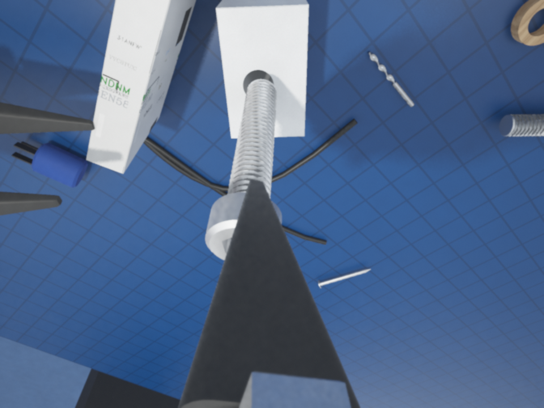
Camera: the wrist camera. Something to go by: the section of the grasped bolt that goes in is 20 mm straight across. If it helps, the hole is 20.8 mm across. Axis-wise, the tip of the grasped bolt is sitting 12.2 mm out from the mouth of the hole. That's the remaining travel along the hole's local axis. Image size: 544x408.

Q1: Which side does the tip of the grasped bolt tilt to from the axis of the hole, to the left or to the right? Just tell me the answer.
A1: right
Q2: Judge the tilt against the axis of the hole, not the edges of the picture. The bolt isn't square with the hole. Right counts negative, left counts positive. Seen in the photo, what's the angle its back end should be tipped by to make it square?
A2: -2°
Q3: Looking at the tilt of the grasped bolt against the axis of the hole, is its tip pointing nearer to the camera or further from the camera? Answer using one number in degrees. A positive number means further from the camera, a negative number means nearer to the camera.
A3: -11
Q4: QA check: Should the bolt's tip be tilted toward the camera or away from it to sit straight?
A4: The tip should be tilted 11° away from the camera.
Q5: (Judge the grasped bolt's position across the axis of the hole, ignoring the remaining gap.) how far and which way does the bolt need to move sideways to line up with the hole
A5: 2.6 mm left
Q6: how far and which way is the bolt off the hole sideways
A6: 2.6 mm right
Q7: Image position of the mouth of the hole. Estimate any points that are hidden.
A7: (258, 85)
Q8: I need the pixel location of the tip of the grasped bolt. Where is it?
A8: (261, 92)
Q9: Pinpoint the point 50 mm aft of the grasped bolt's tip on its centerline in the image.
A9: (255, 142)
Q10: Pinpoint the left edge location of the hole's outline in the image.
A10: (242, 84)
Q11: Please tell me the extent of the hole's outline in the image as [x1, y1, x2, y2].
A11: [242, 69, 273, 101]
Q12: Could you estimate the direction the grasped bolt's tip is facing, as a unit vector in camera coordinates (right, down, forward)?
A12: [0.05, -0.75, 0.66]
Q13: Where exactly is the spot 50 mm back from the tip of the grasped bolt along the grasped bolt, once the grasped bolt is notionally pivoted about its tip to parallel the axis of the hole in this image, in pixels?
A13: (259, 127)
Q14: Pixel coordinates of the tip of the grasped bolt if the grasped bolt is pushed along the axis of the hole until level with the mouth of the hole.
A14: (262, 86)
